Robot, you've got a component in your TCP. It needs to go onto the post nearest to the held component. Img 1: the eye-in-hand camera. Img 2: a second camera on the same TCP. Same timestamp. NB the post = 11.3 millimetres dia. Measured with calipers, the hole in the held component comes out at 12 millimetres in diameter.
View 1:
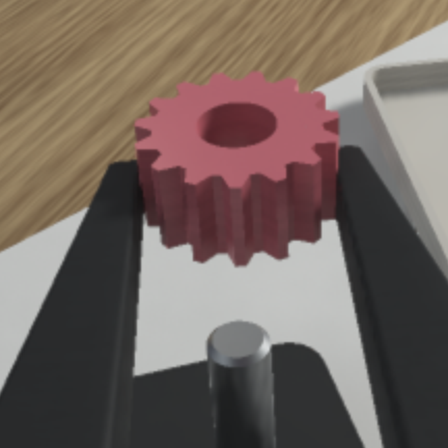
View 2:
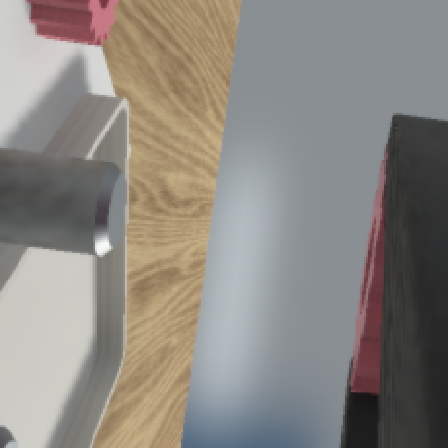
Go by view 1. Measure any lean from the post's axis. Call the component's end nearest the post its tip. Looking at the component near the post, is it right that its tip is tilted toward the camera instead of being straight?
No
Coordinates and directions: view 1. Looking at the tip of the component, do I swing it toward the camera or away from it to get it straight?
Toward
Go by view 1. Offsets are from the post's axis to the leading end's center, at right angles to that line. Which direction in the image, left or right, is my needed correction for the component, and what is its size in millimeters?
Left, 2.2 mm
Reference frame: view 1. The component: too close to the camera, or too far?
Too close
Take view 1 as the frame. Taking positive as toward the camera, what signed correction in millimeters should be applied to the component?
-1.6 mm
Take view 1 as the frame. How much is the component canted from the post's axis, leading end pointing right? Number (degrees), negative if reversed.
0.0
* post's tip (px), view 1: [237, 338]
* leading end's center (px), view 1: [241, 200]
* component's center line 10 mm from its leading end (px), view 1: [237, 148]
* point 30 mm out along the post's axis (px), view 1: [227, 199]
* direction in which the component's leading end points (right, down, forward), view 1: [0.05, 0.81, 0.59]
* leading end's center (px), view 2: [368, 265]
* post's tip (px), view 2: [117, 210]
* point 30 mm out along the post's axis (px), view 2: [365, 242]
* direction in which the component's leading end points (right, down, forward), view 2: [-0.99, -0.15, -0.02]
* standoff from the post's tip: 30.7 mm
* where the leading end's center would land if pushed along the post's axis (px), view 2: [113, 232]
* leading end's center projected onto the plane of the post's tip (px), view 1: [250, 344]
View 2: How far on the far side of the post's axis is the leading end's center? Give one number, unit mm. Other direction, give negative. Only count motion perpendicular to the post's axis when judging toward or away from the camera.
-0.3
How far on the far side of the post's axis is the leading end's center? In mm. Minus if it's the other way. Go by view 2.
-0.3
